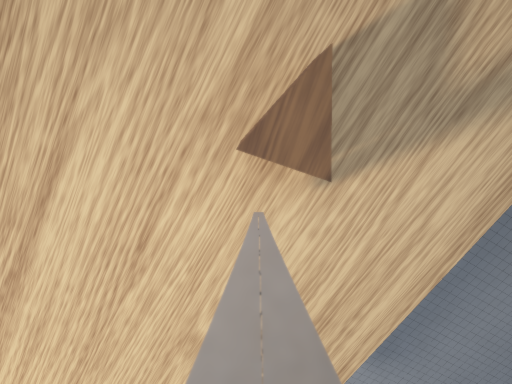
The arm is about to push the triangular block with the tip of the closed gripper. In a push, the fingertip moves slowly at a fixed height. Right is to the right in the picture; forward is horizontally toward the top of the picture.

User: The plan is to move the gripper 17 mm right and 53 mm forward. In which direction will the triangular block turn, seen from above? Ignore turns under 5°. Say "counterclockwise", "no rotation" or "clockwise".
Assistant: no rotation

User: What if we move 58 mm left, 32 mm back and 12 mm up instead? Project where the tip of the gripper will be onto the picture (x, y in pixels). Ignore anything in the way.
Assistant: (173, 271)

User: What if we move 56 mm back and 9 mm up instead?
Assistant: (258, 297)
